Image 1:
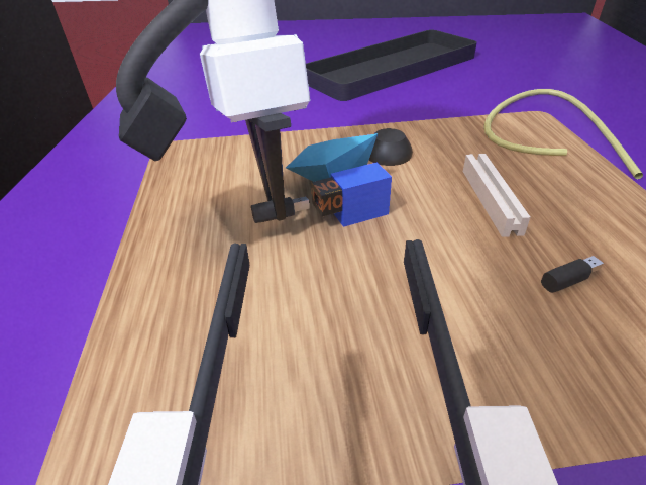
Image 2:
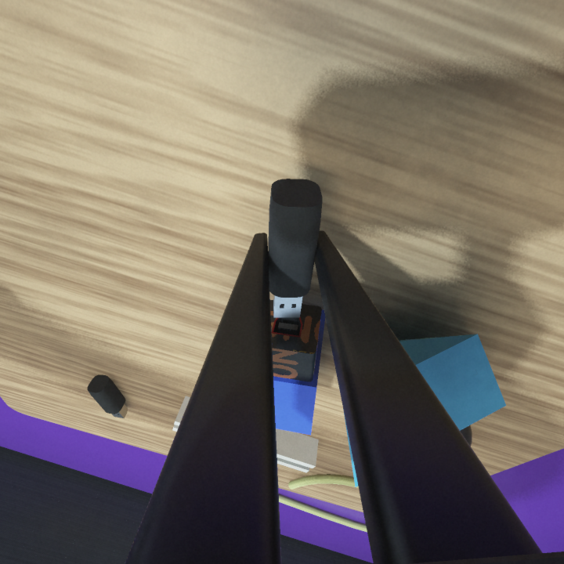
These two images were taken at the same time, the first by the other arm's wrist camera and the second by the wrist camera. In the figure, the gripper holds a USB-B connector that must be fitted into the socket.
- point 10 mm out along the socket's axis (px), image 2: x=288, y=304
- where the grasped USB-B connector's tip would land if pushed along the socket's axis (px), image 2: x=285, y=323
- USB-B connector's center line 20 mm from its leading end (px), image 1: x=281, y=208
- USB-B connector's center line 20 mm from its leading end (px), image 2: x=290, y=261
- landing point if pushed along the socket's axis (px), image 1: x=317, y=200
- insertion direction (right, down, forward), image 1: [0.92, -0.27, 0.28]
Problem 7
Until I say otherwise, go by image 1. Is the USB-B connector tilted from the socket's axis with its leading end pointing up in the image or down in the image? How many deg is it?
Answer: 3 degrees down
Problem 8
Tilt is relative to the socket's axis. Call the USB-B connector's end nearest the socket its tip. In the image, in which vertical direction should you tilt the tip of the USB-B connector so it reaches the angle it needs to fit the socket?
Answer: Up
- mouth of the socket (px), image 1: x=316, y=199
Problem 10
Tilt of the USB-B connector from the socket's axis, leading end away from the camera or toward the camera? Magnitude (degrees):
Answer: 3 degrees toward
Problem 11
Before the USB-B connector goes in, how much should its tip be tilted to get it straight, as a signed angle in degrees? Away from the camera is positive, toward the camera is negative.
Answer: +3°
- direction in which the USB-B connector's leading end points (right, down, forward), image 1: [0.95, -0.22, 0.24]
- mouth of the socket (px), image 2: x=288, y=324
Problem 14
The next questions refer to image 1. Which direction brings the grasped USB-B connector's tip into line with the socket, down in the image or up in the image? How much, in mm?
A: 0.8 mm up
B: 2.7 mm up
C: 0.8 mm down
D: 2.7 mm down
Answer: A
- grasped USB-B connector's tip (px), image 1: x=308, y=202
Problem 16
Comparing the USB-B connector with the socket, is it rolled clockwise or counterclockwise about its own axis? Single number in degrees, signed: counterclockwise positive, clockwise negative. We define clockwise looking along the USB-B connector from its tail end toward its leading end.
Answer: 14
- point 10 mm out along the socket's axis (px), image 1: x=303, y=202
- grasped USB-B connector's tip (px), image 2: x=285, y=309
